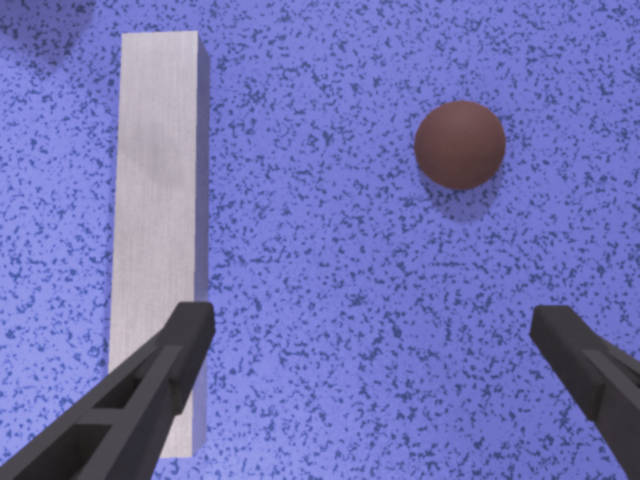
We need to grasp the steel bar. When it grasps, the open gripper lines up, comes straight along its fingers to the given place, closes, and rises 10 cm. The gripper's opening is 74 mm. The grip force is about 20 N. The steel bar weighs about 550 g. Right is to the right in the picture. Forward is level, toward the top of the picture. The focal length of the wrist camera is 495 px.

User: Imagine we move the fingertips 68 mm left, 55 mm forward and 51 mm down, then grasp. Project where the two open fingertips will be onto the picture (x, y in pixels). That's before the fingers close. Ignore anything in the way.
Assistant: (64, 165) and (270, 165)

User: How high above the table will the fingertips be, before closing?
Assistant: 8 mm

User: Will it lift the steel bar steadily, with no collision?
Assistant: Yes.

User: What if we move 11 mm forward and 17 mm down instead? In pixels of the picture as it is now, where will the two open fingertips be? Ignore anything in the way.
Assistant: (230, 278) and (502, 281)

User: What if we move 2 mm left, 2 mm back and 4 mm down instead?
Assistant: (208, 325) and (515, 328)

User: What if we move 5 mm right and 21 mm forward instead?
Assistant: (240, 231) and (547, 233)

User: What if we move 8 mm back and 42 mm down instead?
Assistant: (244, 342) and (477, 345)

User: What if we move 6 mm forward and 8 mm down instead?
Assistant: (223, 295) and (515, 298)

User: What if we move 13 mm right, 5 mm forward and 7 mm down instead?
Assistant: (275, 299) and (573, 301)

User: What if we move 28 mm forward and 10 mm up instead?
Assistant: (209, 190) and (540, 191)

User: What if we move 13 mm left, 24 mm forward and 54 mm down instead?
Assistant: (216, 250) and (427, 251)
